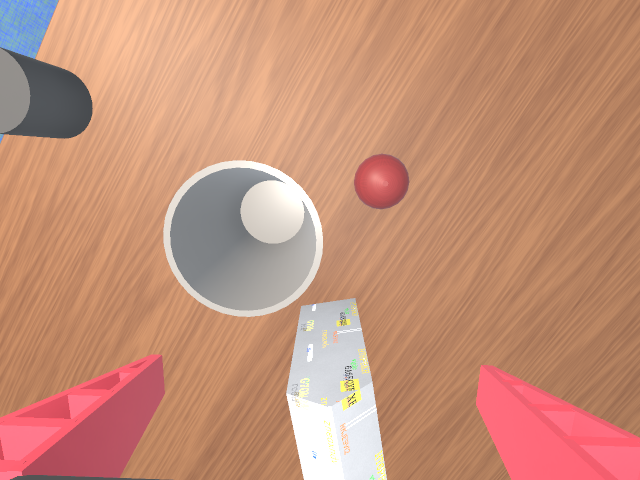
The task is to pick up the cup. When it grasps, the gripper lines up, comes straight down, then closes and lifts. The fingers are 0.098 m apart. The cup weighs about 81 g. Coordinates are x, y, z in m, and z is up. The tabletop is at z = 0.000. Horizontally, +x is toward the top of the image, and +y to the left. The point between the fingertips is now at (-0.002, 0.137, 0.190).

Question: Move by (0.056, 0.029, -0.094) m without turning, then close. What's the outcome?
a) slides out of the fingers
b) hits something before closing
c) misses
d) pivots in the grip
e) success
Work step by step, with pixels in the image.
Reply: Open fingertips: (175, 177) and (360, 182)
Their height above the table: 0.095 m
Way in: clear.
The fingers overlap it by 0.014 m from their tips.
They meet a corner or a slope.
That's too steep for friction to hold.
Answer: a

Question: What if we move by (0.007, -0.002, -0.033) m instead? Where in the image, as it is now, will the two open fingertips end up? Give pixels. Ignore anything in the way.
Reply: (202, 312) and (451, 319)

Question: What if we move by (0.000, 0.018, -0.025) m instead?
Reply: (145, 336) and (404, 344)

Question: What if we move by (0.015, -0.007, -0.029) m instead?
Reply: (211, 297) and (471, 305)

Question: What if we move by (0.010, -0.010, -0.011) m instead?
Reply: (205, 329) and (498, 338)
